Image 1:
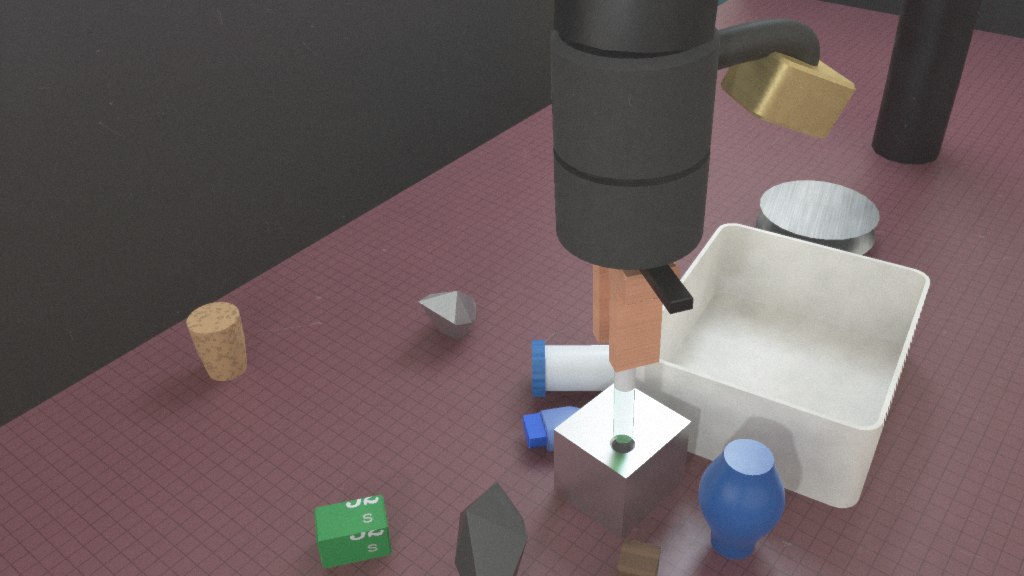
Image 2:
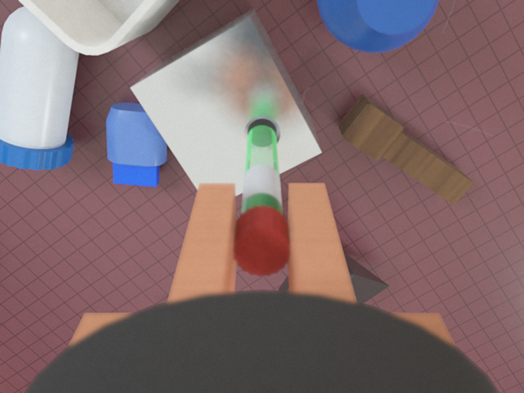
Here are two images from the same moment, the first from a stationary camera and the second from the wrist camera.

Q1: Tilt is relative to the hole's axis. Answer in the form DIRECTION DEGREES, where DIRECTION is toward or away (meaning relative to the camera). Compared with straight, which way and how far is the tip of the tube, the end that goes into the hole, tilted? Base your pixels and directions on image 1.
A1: away 2
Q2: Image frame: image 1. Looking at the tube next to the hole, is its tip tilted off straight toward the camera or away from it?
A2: Its tip is tilted off away from the camera.
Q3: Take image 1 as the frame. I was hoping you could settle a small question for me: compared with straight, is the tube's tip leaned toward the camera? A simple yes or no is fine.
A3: No
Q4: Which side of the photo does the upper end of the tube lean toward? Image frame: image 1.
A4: The left.
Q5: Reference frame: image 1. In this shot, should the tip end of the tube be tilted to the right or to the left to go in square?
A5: It should be tilted to the left.
